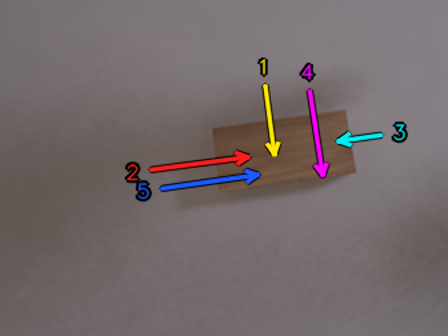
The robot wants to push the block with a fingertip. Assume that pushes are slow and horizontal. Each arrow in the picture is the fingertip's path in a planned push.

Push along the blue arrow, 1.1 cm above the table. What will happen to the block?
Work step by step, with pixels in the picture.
The push goes from (162, 188) to (257, 174).
In the picture, it goes mostly right.
The center of mass is at (284, 151).
The push's line passes below the center of mass.
Pushing right, below the center of mass, turns it counterclockwise.
Answer: It slides, and turns counterclockwise by about 10° (seen from above).
